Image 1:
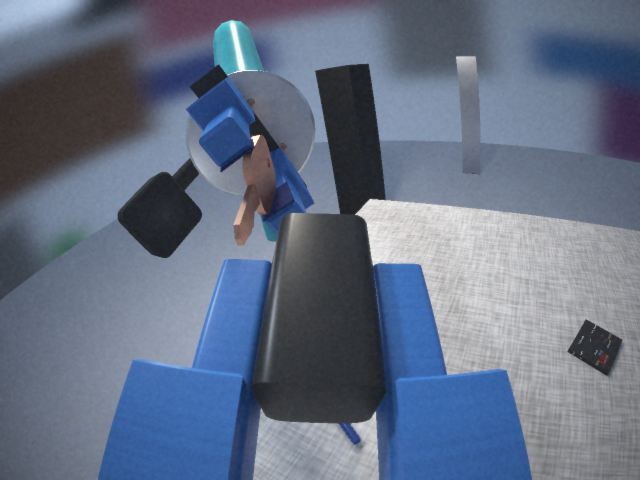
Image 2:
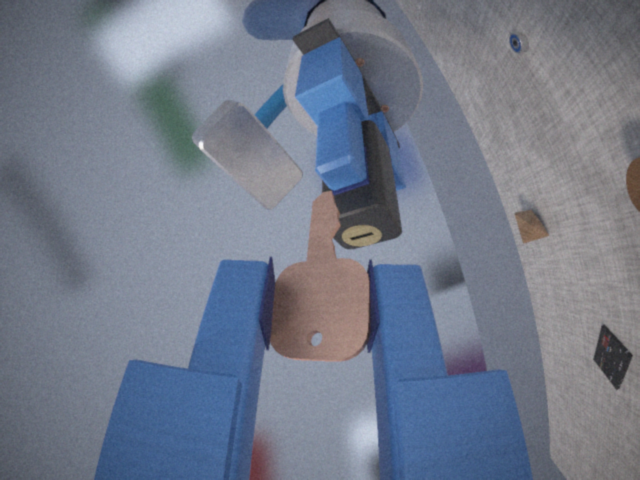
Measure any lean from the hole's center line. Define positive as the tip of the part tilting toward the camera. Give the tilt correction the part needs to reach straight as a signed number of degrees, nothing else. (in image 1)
4

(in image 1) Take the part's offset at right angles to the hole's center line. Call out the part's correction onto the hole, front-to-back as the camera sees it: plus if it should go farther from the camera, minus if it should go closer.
-6.1 mm

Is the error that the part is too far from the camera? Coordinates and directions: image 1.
Yes

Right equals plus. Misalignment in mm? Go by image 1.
-27.5 mm
